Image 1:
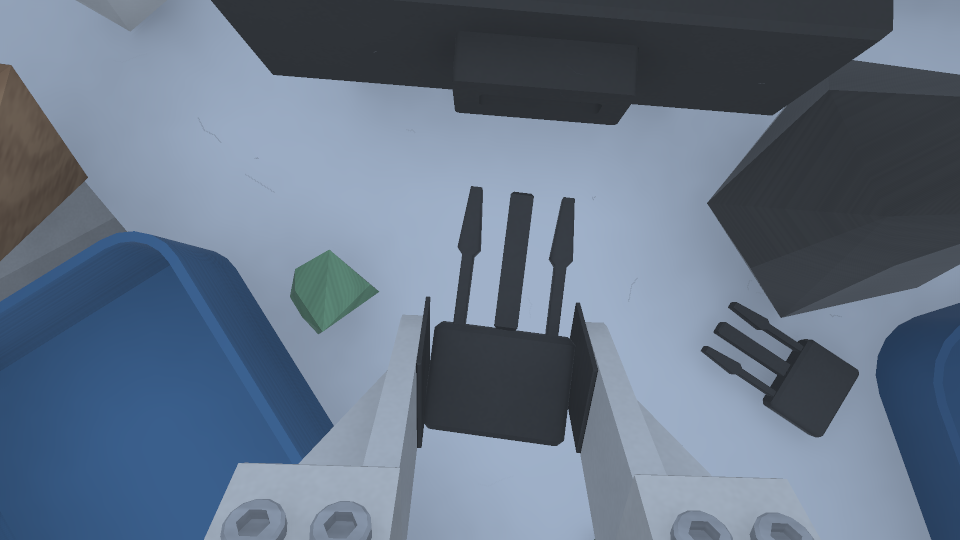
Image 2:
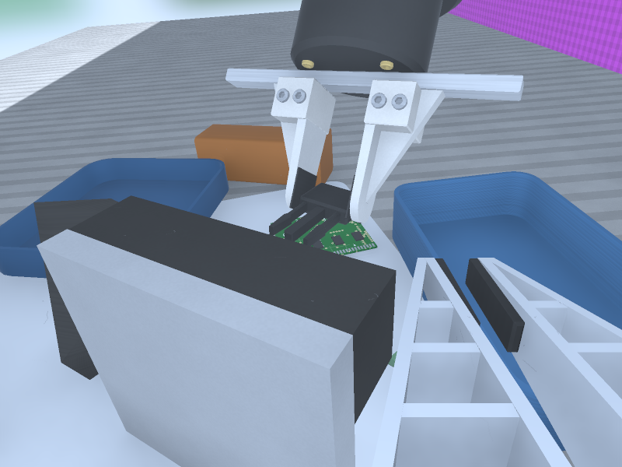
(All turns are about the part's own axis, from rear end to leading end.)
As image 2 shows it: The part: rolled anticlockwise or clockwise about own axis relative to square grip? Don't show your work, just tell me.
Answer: clockwise

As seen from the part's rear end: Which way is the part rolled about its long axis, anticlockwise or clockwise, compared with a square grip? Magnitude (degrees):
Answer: 5° anticlockwise

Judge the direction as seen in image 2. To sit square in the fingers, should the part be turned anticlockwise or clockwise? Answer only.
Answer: anticlockwise
